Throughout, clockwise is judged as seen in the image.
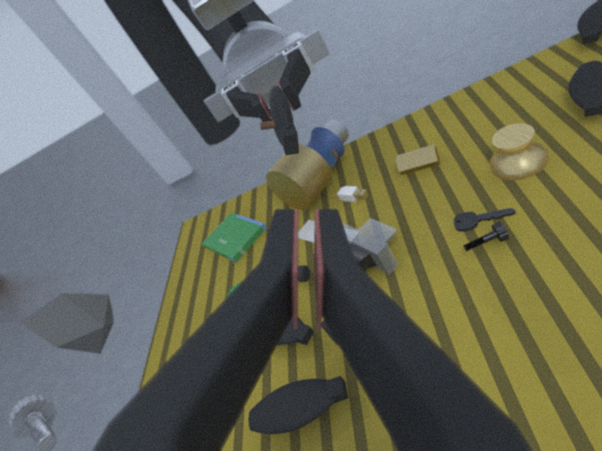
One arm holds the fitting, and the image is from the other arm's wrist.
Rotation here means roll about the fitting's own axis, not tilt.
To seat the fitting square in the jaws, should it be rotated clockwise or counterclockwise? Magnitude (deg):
Counterclockwise, 24 deg
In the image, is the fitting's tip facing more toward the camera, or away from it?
Toward
